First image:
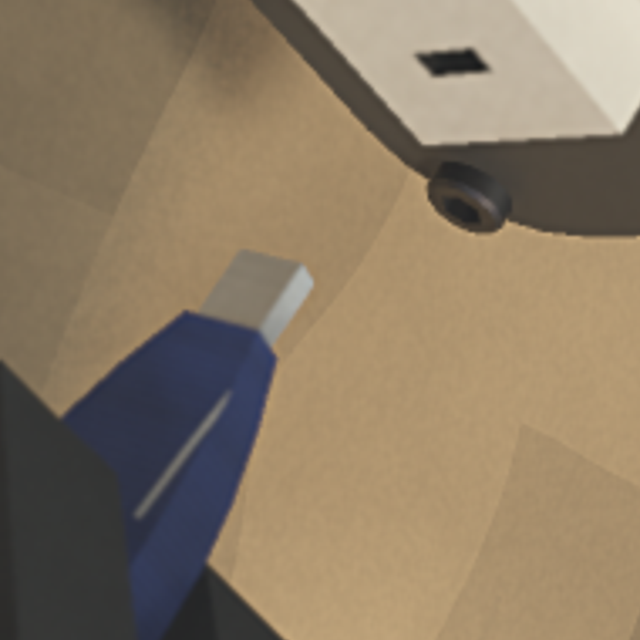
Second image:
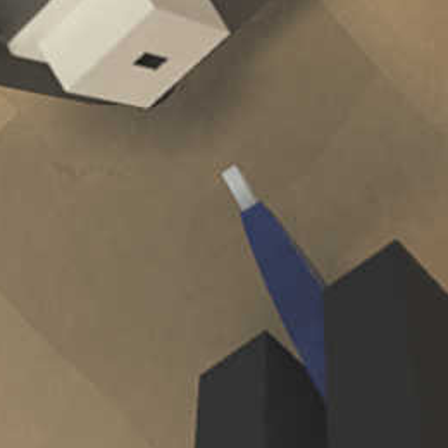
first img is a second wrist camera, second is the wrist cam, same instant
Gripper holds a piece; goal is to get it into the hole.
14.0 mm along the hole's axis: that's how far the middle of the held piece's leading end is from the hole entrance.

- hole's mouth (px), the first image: [452, 62]
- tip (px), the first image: [277, 264]
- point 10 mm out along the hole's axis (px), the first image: [361, 208]
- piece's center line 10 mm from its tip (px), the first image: [182, 406]
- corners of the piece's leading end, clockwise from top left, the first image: [240, 247], [303, 262], [315, 282], [252, 266]
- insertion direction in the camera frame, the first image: [0.52, -0.84, 0.12]
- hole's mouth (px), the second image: [150, 61]
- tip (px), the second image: [233, 173]
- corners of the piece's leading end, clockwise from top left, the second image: [221, 173], [234, 164], [244, 174], [231, 182]
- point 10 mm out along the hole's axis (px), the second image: [198, 138]
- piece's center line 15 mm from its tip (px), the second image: [300, 291]
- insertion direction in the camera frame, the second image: [-0.52, -0.85, 0.09]
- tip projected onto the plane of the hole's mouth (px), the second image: [167, 67]
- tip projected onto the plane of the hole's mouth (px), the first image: [402, 64]

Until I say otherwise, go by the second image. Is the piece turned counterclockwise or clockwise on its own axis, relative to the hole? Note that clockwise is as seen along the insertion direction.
clockwise

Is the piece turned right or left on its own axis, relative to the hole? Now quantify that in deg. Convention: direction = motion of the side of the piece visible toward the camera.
right, 16°

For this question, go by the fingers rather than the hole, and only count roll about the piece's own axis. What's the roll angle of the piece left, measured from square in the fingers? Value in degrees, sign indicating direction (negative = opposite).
-16

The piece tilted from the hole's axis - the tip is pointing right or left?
right

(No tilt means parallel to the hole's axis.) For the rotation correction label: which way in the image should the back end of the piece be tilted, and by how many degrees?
Right, 2°

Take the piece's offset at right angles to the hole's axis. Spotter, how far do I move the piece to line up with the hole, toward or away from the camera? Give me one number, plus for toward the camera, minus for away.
+4 mm

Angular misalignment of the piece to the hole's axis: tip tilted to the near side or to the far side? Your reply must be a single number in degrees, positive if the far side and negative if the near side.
-1
